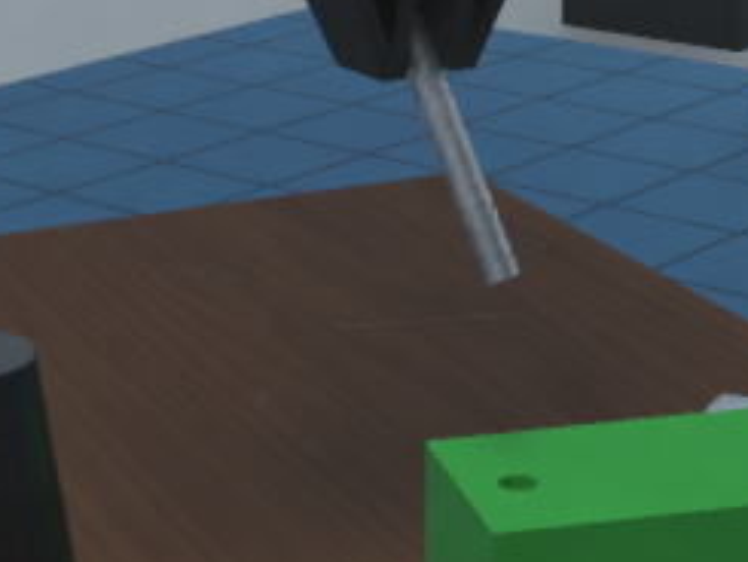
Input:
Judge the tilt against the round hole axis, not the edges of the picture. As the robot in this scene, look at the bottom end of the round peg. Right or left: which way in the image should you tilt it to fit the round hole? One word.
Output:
left

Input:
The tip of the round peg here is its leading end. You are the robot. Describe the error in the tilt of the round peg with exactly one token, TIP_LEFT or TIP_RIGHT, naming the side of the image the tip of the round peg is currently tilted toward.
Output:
TIP_RIGHT

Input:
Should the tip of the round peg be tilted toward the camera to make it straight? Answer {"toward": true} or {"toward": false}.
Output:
{"toward": false}

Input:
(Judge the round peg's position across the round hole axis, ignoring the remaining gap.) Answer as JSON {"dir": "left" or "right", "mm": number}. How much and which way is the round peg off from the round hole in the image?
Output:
{"dir": "left", "mm": 1.8}

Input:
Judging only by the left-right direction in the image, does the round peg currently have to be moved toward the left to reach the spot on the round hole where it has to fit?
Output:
No

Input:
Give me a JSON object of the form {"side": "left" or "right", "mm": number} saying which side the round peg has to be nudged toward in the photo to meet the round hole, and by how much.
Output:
{"side": "right", "mm": 1.8}
